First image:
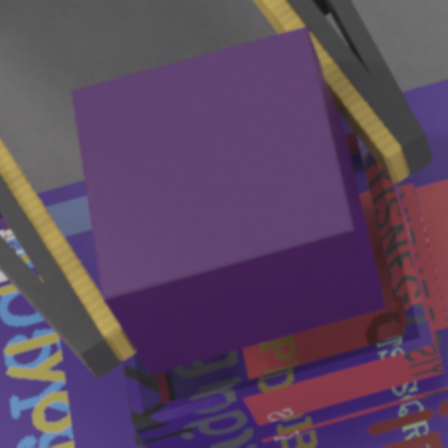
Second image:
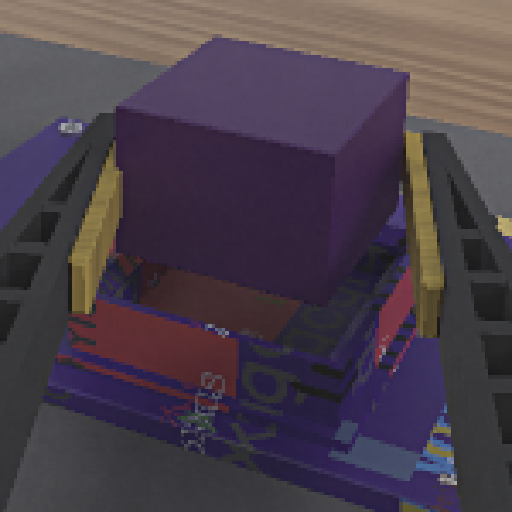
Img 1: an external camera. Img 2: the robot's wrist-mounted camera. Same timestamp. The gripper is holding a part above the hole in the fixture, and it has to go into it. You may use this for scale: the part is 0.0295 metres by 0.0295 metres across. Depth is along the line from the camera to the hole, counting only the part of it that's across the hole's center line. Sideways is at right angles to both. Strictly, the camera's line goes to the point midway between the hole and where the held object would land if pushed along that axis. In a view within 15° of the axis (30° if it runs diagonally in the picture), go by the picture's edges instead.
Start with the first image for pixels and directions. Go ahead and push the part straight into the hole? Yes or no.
Yes. It's lined up and straight, so push it straight in.
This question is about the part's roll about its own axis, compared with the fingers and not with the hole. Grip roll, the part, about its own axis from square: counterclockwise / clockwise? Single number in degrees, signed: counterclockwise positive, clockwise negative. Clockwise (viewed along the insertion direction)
-20
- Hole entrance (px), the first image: (258, 255)
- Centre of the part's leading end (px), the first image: (249, 239)
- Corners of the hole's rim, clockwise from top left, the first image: (122, 187), (352, 123), (401, 328), (157, 397)
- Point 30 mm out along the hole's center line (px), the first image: (198, 137)
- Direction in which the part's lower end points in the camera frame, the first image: [0.10, 0.53, 0.84]
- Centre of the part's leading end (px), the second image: (261, 229)
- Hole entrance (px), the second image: (259, 259)
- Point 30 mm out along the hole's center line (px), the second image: (268, 56)
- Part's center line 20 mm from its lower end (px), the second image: (268, 94)
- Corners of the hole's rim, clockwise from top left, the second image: (104, 285), (206, 188), (402, 235), (326, 347)
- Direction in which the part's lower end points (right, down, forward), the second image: [-0.04, 0.95, 0.32]
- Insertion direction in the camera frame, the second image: [-0.03, 0.95, 0.32]
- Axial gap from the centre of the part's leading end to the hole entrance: 4.6 mm
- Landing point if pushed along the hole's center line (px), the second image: (260, 259)
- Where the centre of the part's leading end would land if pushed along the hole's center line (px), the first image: (257, 256)
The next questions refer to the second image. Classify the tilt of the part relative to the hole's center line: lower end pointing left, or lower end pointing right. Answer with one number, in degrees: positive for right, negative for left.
0
